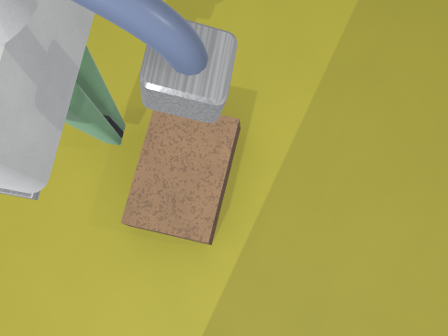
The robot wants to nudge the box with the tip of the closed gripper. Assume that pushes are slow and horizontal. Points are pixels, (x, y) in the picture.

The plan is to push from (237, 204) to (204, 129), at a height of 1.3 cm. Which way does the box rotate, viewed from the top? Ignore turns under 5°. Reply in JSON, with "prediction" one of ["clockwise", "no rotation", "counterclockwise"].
{"prediction": "counterclockwise"}
